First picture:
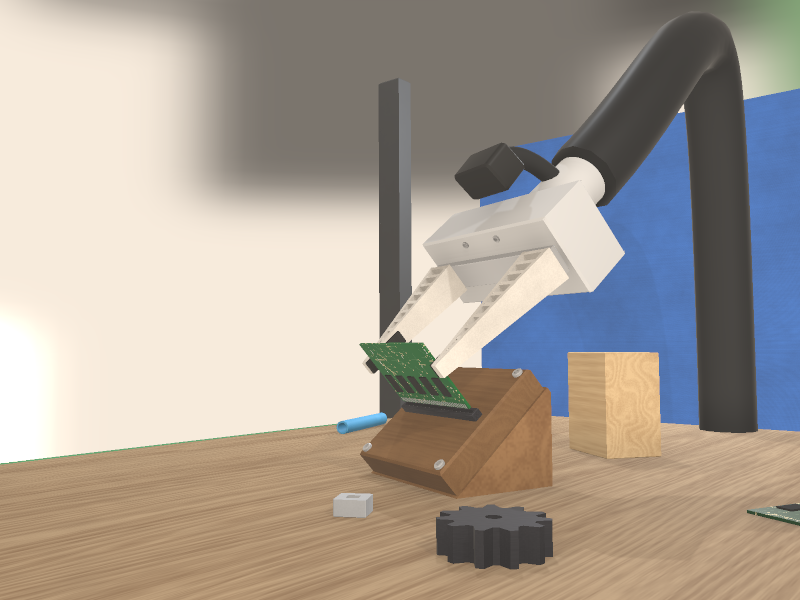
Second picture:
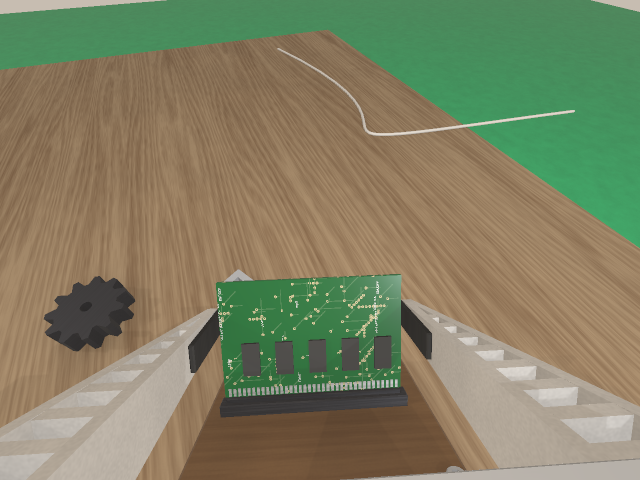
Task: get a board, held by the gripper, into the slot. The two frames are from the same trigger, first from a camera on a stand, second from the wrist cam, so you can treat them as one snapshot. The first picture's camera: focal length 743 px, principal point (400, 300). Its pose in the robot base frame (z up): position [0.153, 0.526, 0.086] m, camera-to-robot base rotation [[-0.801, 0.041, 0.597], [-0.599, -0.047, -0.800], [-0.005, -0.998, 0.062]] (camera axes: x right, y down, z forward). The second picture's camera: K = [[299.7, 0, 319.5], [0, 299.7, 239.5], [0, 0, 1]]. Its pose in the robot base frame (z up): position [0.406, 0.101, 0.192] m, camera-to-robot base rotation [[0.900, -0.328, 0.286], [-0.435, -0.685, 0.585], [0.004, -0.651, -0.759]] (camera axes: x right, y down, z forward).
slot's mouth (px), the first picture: (436, 407)
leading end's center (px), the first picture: (435, 404)
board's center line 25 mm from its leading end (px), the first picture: (412, 374)
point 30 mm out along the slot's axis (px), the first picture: (409, 371)
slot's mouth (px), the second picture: (314, 396)
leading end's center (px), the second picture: (314, 391)
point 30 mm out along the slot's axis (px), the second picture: (312, 331)
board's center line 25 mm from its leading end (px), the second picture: (311, 337)
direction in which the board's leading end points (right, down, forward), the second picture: [0.03, 0.99, 0.14]
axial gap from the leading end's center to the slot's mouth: 2.4 mm
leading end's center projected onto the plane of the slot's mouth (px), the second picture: (314, 396)
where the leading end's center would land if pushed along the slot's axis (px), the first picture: (437, 406)
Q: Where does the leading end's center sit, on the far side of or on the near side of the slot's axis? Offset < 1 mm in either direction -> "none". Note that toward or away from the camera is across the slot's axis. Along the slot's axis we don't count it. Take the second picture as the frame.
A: none
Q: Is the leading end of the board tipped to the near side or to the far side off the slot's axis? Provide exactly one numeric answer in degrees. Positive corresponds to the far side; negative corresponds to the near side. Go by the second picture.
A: 0
